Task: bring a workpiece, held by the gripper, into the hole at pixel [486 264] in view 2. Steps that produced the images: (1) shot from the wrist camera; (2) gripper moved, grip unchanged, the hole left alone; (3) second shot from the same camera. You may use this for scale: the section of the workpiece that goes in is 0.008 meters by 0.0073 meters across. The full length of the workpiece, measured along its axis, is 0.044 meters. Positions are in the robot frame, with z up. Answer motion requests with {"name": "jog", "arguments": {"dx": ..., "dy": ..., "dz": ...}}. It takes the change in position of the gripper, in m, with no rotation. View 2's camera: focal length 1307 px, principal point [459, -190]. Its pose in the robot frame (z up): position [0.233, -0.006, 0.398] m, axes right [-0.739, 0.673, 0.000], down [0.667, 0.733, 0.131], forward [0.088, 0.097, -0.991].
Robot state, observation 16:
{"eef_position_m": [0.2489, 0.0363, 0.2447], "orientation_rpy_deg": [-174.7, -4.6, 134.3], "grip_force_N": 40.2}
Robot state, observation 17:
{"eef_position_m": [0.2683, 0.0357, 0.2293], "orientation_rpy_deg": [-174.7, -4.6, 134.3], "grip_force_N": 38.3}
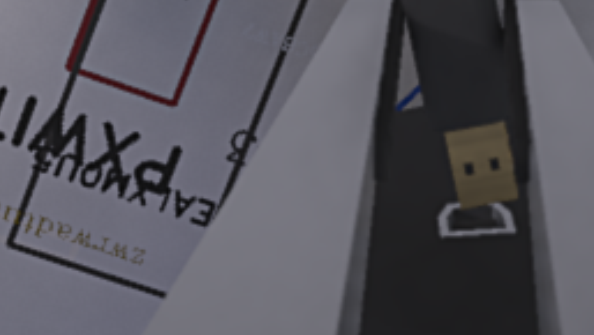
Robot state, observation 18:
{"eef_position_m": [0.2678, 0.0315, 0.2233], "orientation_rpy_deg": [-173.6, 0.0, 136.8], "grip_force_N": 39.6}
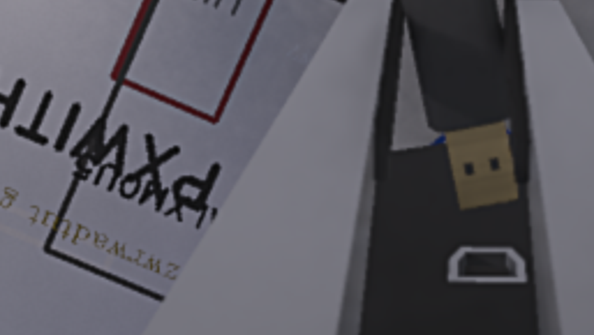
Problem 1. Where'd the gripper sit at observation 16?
[0.2489, 0.0363, 0.2447]
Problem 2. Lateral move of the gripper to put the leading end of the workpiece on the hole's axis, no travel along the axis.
{"name": "jog", "arguments": {"dx": 0.0000, "dy": 0.0000, "dz": -0.0033}}
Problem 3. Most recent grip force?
39.6 N
